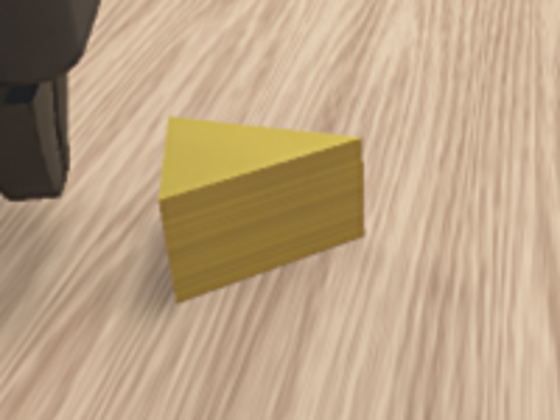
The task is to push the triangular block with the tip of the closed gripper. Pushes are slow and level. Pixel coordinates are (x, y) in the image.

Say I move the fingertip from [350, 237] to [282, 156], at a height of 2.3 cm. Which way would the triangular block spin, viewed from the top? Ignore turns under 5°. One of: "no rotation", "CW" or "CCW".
CCW
